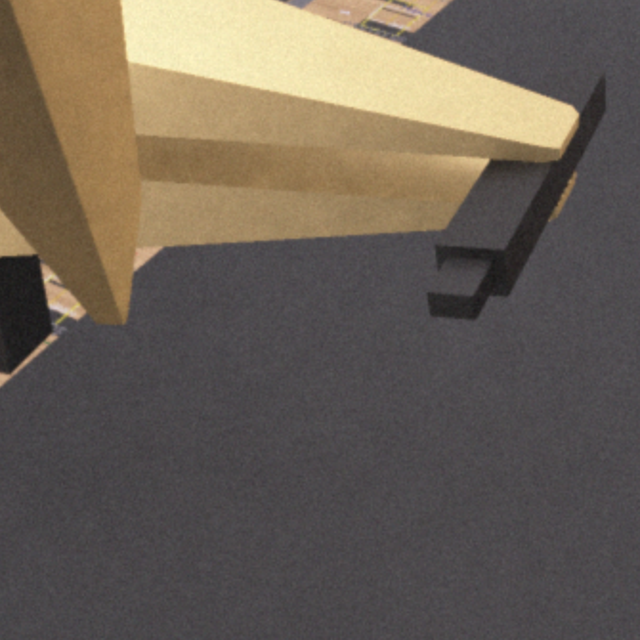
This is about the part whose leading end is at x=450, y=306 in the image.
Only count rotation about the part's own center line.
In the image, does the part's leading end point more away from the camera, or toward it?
toward

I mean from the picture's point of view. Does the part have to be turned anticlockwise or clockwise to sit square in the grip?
clockwise
